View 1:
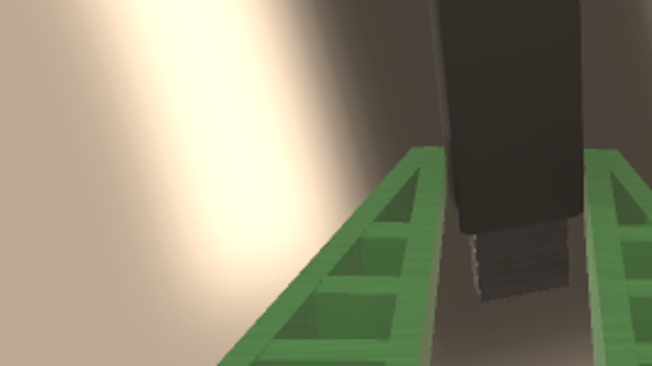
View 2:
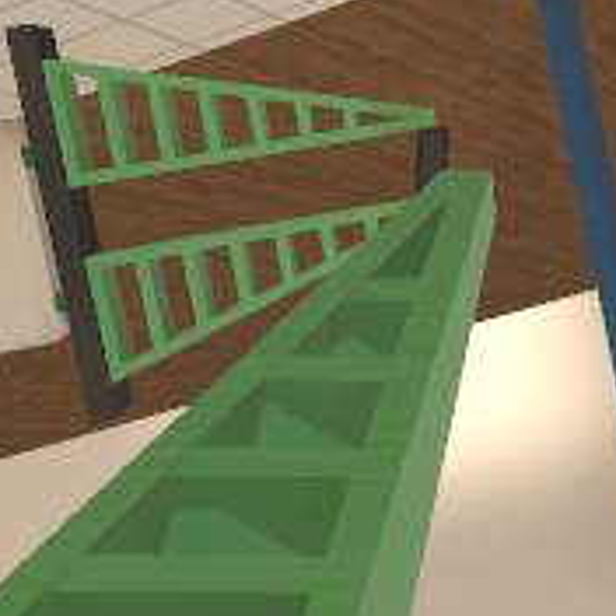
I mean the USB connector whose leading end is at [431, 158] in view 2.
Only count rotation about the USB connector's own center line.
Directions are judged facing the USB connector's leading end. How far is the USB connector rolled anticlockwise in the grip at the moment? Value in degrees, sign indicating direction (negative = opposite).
-13.3
